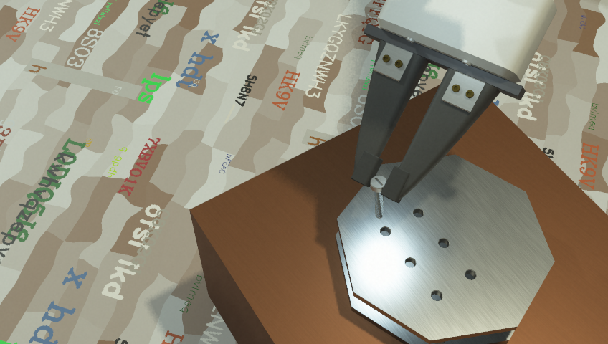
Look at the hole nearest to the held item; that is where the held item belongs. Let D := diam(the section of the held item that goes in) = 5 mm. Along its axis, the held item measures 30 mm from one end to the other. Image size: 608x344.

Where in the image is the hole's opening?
(385, 231)
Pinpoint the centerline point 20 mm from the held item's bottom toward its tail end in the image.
(379, 193)
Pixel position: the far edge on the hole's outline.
(386, 227)
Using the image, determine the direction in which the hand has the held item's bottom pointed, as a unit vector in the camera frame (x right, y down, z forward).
[0.09, 0.64, 0.76]
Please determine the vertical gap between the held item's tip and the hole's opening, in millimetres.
10.2
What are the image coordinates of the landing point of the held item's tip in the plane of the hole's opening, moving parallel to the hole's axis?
(377, 224)
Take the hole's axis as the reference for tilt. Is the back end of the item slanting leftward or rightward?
It slants leftward.
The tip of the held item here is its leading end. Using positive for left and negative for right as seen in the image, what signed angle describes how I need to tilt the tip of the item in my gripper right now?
7°
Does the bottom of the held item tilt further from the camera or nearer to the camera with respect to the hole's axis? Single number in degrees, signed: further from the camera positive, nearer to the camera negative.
-4
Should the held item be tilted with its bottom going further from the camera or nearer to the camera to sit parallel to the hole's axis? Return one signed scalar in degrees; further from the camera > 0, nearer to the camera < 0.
4
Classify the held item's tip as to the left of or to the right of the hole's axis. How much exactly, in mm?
5.1 mm left
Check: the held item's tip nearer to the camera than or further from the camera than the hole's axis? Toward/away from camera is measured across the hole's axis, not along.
further
